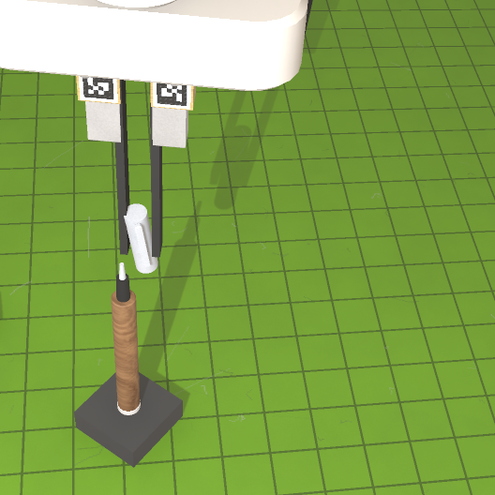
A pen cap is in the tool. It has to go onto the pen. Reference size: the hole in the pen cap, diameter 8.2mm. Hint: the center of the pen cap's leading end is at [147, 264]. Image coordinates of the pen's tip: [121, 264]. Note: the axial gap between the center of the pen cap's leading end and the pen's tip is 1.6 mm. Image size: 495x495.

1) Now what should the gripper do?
Swing the pen cap's back end 7° right and 7° away from the camera, pivoting on its leading end. Shift the pen cap 12.0 mm left and 2.5 mm away from the camera. Then push it straight on.
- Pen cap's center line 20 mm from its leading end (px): [141, 240]
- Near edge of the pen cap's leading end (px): [147, 273]
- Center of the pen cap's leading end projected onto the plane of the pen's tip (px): [147, 266]
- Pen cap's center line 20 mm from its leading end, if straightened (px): [146, 235]
